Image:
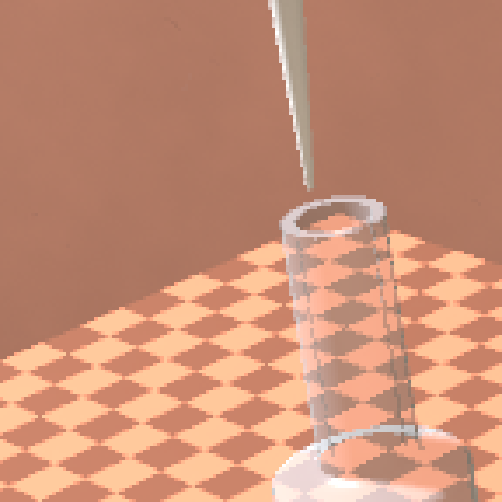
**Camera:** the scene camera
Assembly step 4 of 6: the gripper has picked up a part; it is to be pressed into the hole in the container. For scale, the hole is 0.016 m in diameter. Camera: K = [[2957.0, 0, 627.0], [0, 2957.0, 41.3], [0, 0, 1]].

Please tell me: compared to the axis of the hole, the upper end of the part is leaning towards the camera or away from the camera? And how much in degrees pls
Towards, 1°
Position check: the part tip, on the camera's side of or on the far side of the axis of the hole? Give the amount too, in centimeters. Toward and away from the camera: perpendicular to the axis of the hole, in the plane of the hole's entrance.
Camera's side, 0.44 cm
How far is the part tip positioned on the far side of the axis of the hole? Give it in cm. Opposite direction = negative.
-0.44
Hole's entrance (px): [333, 216]
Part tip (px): [310, 187]
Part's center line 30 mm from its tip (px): [293, 52]
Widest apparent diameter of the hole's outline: 76 px
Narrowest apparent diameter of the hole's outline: 28 px
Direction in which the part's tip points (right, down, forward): [0.08, 0.94, 0.34]
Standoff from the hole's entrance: 0.89 cm
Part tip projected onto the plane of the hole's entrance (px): [316, 227]
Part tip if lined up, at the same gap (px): [326, 177]
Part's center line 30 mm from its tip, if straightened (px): [289, 51]
